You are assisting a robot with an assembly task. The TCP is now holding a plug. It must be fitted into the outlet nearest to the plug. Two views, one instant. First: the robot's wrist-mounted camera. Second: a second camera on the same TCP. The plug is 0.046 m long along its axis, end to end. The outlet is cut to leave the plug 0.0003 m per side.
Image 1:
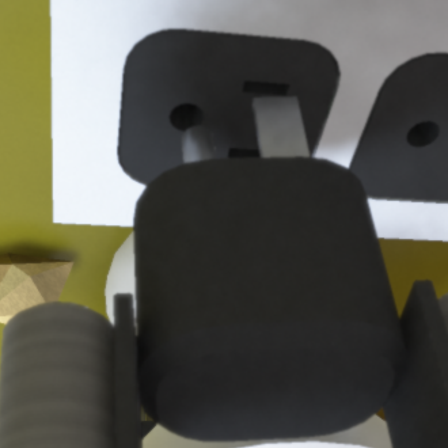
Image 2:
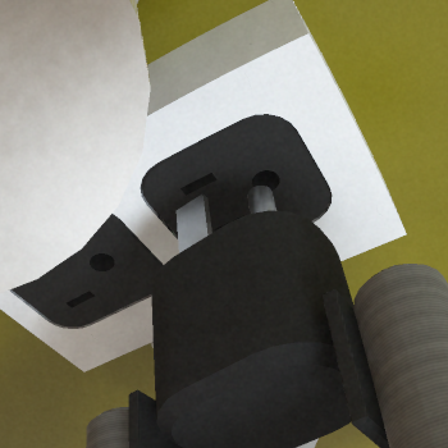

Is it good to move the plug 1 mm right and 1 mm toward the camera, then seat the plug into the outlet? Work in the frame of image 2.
Not yet. Twist the plug 7 deg clockwise, as seen from its back end. Then make that move, and slide it straight in.
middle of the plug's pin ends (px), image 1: (236, 135)
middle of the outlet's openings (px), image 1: (224, 120)
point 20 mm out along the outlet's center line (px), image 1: (238, 215)
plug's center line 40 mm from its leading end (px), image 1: (267, 354)
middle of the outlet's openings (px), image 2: (238, 194)
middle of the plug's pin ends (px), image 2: (233, 209)
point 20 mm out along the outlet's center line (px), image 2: (250, 267)
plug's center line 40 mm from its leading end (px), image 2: (262, 384)
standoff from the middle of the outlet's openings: 3 mm
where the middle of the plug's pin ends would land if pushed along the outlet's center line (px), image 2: (232, 197)
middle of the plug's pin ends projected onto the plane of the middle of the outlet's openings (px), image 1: (234, 120)

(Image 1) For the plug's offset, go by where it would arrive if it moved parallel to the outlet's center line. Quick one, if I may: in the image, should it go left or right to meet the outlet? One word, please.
left

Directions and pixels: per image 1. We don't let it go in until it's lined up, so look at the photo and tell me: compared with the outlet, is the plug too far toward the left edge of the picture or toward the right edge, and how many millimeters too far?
Toward the right edge, 1 mm
